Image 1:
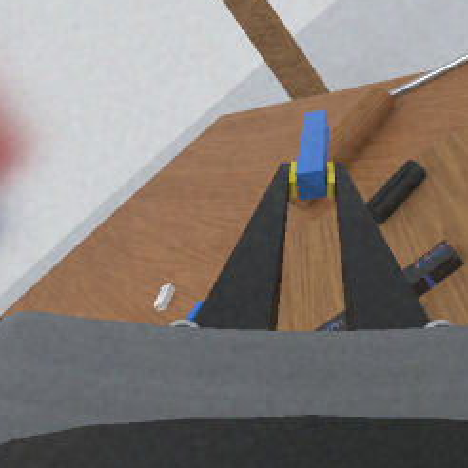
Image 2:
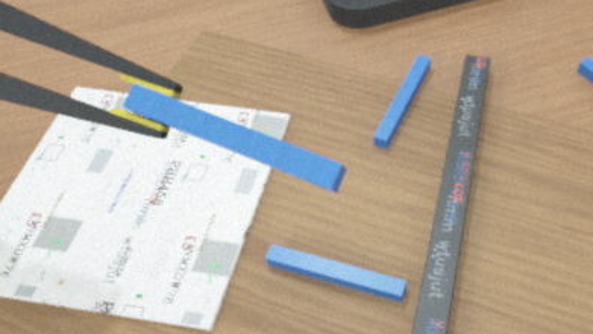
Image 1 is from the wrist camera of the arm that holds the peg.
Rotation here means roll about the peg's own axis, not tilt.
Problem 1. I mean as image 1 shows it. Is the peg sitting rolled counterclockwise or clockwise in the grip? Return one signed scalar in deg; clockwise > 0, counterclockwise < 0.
-10
